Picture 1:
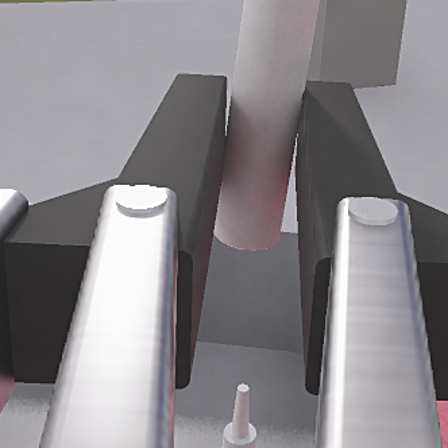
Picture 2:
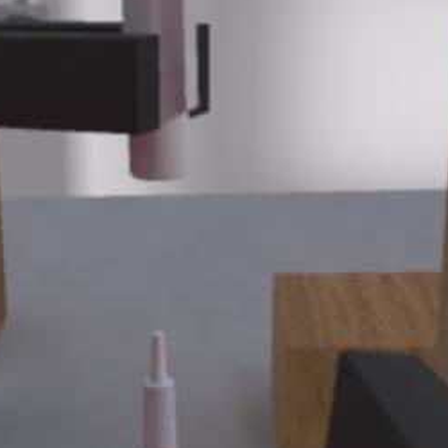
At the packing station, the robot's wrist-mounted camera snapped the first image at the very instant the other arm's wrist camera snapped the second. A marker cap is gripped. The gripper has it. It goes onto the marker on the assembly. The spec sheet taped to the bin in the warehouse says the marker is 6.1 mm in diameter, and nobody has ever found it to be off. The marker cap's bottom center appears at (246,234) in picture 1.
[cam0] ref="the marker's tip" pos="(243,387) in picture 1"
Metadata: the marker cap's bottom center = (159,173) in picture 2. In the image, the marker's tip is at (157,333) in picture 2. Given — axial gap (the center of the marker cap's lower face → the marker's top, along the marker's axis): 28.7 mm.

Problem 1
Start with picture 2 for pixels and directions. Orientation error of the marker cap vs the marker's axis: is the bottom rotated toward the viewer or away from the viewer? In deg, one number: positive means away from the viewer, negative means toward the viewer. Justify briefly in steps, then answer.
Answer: If it were straight, the marker cap would be seen about 78° from end-on
It's seen about 74° from end-on
Its back end leans 78 - 74 = 4° toward the viewer, so its bottom points away from the viewer
Answer: 4
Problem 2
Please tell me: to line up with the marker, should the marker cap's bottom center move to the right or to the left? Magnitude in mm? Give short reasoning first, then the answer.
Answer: Bottom at (159,173), marker at (157,333)
Gap along the axis ≈ 28.7 mm
Pushed straight on, it lands at (161,331)
Its miss has a component of 4.0 px to the right
Scale that way ≈ 5.61 px/mm
Offset = 4.0 / 5.61 = 0.7 mm
Answer: left, 0.7 mm
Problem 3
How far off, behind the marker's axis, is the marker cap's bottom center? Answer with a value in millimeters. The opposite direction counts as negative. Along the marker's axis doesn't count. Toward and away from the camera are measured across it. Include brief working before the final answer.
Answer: Picture 2: bottom at (159,173), marker at (157,333)
Picture 1: bottom at (246,234), marker at (243,387)
Let g be the gap along the axis, d the offset away from picture 2's camera, and s the offset to the right in picture 2
s ≈ 0.7 mm
In picture 2 it looks 27.5 mm out along the axis: 0.94 g + 0.33 d = 27.5
In picture 1 it looks -1.3 mm across the axis (right is positive): -0.88 d - 0.48 s = -1.3
Solving: g = 28.9 mm, d = 1.1 mm
Answer: 1.1
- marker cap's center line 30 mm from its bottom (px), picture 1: (274,45)
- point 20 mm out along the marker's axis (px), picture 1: (251,284)
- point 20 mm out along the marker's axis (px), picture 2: (156,224)
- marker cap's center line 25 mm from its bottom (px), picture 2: (154,24)
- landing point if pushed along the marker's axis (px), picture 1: (235,387)
